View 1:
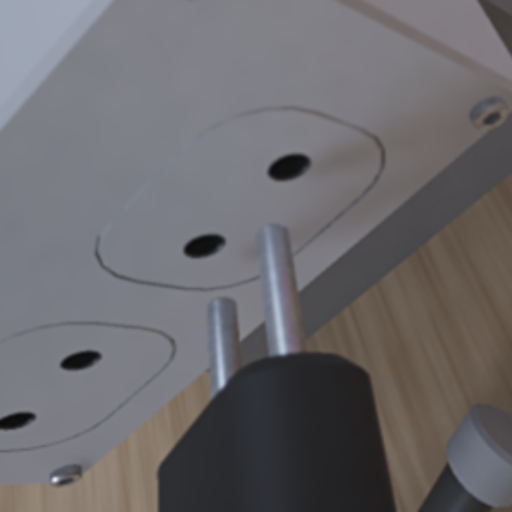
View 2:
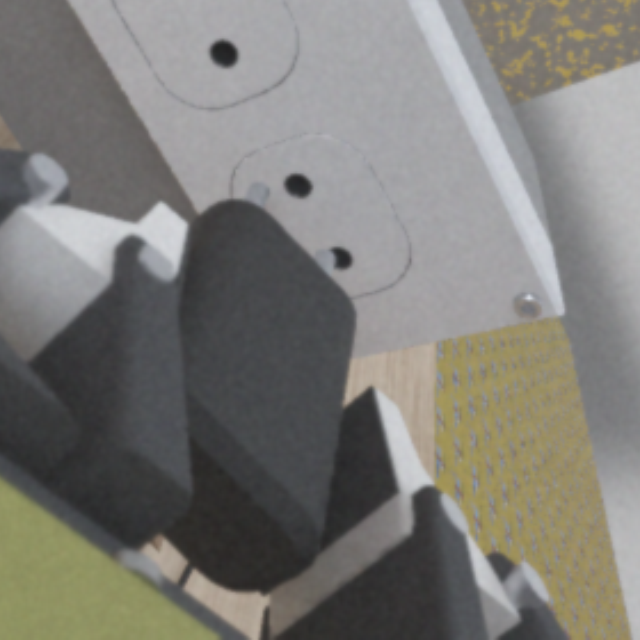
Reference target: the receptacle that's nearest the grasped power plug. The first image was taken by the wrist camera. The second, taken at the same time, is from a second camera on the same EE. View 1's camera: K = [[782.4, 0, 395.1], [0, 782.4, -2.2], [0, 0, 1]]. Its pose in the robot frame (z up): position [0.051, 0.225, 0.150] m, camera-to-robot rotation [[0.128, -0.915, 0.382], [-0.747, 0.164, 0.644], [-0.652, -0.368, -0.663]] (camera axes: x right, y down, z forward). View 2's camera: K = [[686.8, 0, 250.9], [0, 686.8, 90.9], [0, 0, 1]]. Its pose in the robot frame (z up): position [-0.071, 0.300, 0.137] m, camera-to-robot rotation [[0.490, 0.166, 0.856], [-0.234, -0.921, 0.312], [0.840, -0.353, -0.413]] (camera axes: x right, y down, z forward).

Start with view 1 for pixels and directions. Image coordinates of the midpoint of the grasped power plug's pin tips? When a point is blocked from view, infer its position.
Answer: (245, 268)

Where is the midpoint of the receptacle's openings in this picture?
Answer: (245, 207)

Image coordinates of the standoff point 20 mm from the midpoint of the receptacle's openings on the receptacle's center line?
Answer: (277, 344)

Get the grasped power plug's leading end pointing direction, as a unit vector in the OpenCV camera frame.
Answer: [-0.23, -0.68, 0.70]

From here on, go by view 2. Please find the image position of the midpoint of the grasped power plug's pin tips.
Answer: (292, 223)

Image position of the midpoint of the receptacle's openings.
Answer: (318, 223)

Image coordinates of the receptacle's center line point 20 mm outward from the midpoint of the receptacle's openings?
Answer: (299, 284)

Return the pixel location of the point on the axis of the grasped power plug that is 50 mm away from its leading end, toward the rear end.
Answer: (222, 402)

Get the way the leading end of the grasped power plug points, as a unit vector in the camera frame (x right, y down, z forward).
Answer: [0.24, -0.30, 0.92]

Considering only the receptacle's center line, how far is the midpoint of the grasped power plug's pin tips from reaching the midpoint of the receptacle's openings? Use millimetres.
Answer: 6 mm

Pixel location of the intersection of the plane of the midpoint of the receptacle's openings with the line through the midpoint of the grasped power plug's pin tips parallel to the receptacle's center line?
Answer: (298, 207)

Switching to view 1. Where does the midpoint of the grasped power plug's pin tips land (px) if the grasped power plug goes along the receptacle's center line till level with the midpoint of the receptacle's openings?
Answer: (237, 230)

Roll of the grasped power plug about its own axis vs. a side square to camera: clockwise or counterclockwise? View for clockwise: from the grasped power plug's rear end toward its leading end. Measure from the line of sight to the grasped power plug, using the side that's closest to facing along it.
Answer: clockwise

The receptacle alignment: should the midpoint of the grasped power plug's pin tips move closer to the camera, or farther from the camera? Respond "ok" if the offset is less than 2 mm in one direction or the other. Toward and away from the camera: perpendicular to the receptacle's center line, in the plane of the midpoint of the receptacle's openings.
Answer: closer

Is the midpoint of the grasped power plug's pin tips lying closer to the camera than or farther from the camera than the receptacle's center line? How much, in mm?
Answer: farther, 5 mm

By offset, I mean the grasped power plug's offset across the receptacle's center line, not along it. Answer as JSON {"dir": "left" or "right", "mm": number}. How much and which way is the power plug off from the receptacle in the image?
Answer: {"dir": "left", "mm": 2}

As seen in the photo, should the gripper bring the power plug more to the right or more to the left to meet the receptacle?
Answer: It should bring it more to the right.

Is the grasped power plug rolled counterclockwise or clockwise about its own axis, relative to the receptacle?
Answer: counterclockwise

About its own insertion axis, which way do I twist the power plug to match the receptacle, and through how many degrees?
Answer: Clockwise, through 17 degrees.

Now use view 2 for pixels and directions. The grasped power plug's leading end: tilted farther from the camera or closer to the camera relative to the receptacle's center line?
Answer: farther

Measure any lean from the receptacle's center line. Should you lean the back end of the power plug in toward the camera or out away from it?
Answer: away
